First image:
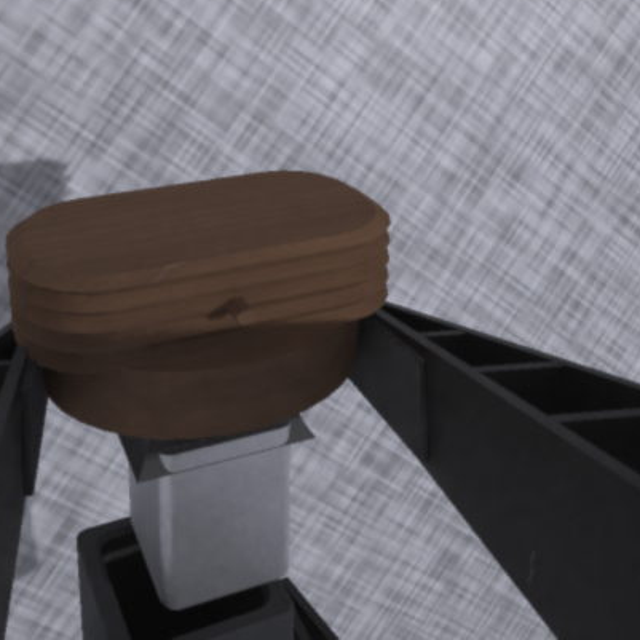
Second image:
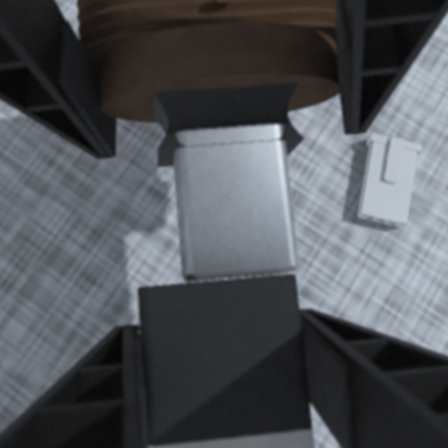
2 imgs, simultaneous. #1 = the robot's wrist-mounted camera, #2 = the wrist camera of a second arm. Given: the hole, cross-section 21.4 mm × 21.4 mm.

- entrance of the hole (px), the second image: [210, 281]
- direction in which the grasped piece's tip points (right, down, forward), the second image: [0.08, 0.97, -0.24]
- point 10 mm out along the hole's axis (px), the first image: [178, 514]
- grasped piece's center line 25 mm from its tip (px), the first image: [204, 410]
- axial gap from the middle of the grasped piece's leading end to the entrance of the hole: 0.4 mm
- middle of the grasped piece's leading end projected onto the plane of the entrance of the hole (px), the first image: [207, 547]
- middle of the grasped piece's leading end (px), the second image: [238, 276]
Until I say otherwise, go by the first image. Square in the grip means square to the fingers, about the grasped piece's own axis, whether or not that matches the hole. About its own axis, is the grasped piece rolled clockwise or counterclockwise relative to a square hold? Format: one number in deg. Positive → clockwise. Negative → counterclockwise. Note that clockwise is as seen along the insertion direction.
-12
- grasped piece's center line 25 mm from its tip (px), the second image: [226, 148]
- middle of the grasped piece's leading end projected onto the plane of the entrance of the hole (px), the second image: [238, 278]
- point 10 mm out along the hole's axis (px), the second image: [206, 227]
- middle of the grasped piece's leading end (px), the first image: [207, 545]
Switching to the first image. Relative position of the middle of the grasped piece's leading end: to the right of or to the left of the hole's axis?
right
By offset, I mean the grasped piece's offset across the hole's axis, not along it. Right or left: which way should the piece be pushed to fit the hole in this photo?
It should be pushed to the left.
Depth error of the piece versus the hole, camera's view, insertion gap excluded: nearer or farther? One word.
farther
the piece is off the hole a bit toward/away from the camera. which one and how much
away, 3.9 mm
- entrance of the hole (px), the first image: [179, 567]
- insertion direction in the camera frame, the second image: [0.08, 0.97, -0.24]
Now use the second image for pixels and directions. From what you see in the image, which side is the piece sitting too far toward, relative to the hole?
The right
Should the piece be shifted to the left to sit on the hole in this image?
Yes
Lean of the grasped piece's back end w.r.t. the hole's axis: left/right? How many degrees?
0°
